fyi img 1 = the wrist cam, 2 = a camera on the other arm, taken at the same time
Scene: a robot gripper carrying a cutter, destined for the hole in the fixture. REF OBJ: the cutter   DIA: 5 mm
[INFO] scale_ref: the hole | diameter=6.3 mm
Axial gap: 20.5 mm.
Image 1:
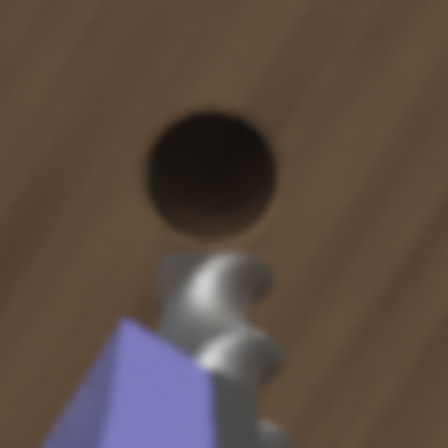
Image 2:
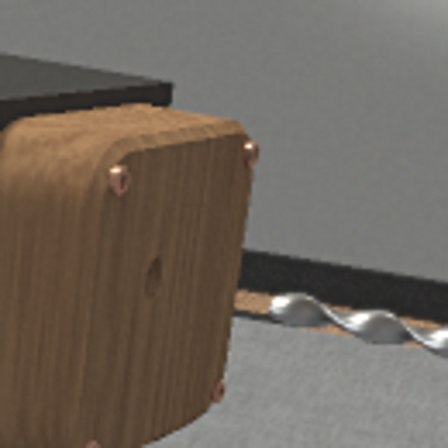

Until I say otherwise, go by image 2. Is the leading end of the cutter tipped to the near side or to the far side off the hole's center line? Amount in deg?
0°
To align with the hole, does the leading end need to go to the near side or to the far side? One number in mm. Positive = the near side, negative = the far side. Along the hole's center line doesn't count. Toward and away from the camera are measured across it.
0
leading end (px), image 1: (214, 278)
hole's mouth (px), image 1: (211, 178)
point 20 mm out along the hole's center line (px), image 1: (215, 276)
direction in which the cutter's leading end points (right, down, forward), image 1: [0.00, -0.19, 0.98]
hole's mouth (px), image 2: (155, 279)
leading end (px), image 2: (275, 305)
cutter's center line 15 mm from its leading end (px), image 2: (367, 325)
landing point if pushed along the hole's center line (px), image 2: (155, 279)
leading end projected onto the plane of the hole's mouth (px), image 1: (210, 177)
